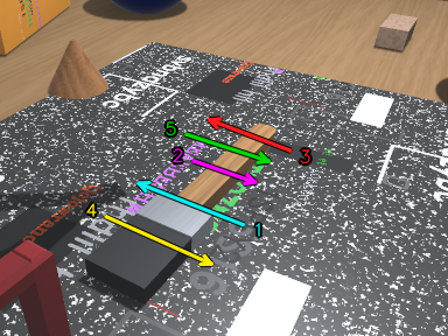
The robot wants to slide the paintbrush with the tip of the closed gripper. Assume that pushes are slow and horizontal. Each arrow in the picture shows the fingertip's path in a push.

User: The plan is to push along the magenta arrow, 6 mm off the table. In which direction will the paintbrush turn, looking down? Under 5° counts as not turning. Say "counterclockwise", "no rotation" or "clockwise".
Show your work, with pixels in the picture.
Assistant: The push goes from (193, 160) to (254, 182).
In the picture, it goes mostly right.
The center of mass is at (193, 203).
The push's line passes above the center of mass.
Pushing right, above the center of mass, turns it clockwise.
Answer: clockwise
